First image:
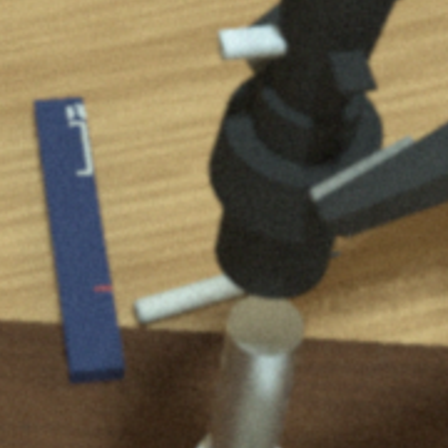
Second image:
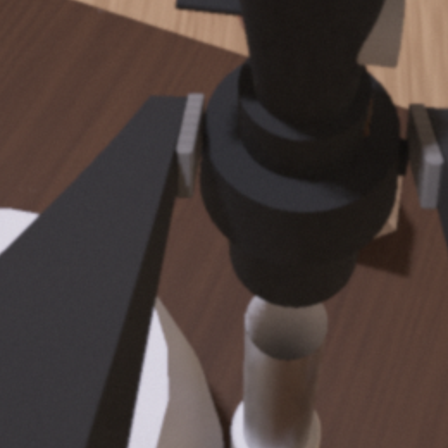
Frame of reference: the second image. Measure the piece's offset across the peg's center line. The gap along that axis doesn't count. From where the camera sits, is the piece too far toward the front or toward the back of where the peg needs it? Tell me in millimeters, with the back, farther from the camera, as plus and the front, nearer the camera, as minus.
+1.8 mm
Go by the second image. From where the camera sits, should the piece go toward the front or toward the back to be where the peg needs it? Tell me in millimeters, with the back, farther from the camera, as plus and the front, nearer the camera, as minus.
-1.8 mm
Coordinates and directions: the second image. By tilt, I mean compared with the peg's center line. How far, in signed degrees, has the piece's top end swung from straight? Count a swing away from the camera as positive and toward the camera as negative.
-2°
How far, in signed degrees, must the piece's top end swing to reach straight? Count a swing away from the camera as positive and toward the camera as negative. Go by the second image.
+2°
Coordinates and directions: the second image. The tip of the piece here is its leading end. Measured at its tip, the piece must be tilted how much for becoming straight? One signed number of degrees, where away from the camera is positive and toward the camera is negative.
-2°
